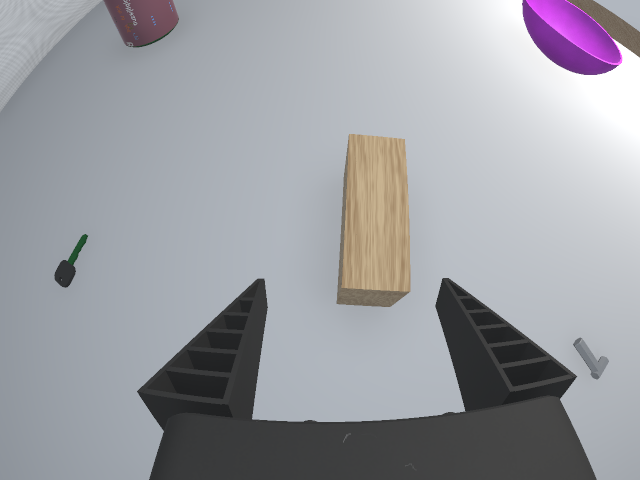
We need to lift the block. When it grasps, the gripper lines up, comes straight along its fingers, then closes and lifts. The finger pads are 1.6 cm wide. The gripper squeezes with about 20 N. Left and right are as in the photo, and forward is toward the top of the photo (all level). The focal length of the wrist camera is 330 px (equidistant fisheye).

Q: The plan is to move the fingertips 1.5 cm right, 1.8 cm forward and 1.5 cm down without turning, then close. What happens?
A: It's held firmly, and lifts cleanly.

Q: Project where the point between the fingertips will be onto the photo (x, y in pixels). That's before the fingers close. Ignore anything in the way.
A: [381, 262]

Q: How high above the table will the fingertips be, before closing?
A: 5.0 cm

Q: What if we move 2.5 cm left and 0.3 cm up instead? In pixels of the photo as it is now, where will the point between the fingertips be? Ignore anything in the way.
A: [295, 292]

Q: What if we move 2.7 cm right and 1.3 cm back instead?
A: [417, 321]
